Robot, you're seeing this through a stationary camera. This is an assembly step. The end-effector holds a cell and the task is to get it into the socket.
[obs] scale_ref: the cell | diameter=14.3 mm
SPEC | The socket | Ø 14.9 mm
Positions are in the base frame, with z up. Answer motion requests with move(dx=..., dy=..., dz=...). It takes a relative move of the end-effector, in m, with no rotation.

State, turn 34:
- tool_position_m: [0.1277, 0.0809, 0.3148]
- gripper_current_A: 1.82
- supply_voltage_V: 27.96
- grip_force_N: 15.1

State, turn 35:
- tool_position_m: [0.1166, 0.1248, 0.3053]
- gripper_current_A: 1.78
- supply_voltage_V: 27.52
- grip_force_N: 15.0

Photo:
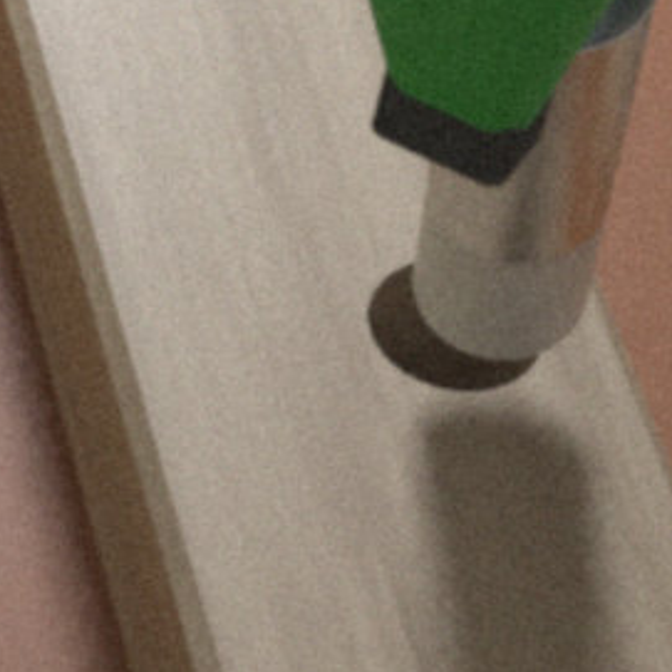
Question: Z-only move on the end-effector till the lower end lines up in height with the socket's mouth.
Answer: move(dx=0.0000, dy=0.0000, dz=-0.0080)
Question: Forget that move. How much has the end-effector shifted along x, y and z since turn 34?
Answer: [-0.0111, 0.0439, -0.0095]
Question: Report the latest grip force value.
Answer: 15.0 N
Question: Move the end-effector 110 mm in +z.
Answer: move(dx=0.0000, dy=0.0000, dz=0.1100)
